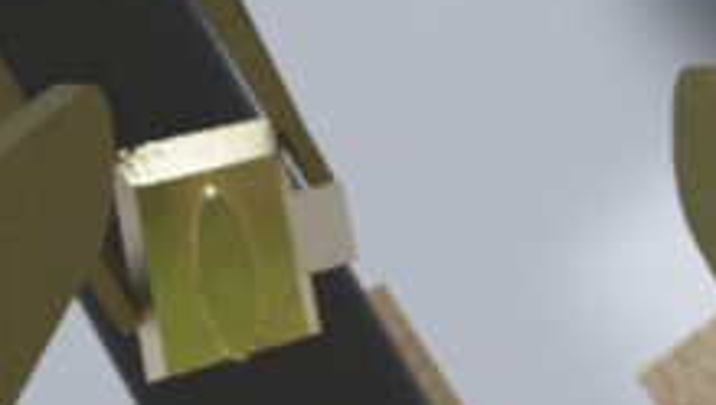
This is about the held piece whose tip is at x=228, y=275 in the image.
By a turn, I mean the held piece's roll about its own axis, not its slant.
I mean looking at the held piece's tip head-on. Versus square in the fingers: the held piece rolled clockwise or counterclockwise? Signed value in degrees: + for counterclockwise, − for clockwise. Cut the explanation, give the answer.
-20

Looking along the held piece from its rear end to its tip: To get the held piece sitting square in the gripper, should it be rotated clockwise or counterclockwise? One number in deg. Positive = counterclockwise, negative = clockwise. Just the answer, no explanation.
-20

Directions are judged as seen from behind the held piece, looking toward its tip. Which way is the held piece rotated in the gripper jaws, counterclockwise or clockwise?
counterclockwise
